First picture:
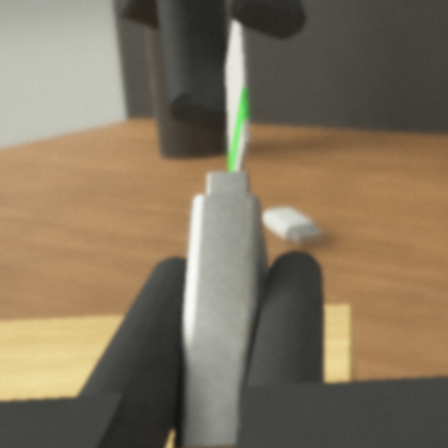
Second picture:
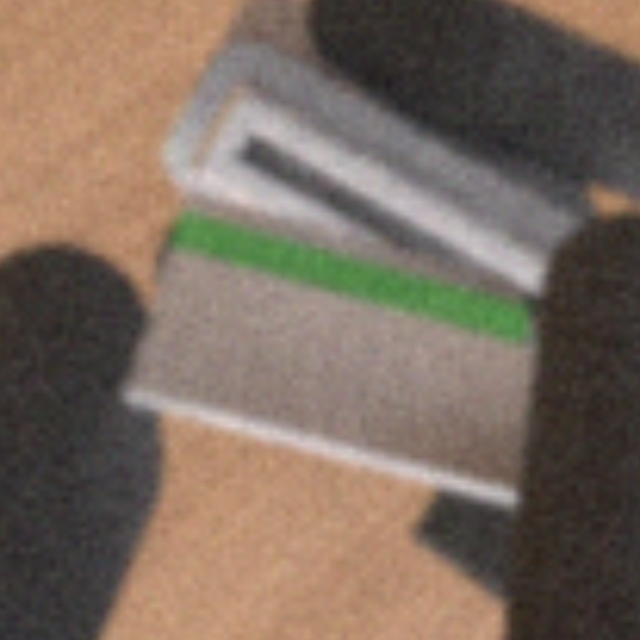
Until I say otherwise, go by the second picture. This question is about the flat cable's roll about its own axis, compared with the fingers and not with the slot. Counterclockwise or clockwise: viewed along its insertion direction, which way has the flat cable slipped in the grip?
It has slipped clockwise in the grip.
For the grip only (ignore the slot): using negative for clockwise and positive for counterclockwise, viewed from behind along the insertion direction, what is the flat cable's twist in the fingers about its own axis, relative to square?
-20.6°
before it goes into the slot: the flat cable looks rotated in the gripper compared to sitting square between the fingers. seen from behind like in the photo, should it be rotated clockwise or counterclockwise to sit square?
counterclockwise
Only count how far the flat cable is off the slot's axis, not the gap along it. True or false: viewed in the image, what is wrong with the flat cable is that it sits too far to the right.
False
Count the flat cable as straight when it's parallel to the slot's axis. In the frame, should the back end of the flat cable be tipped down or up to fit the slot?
up
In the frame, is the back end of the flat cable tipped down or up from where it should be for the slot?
down
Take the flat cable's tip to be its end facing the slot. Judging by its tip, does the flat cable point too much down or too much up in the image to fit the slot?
up
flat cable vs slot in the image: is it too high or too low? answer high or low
high
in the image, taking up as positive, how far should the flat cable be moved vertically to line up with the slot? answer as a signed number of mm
-0.8 mm
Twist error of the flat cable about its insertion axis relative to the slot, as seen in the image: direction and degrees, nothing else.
counterclockwise 13.5°
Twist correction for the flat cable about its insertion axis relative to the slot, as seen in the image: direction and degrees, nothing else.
clockwise 13.5°
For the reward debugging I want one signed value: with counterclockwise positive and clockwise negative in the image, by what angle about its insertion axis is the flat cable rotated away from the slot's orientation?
13.5°
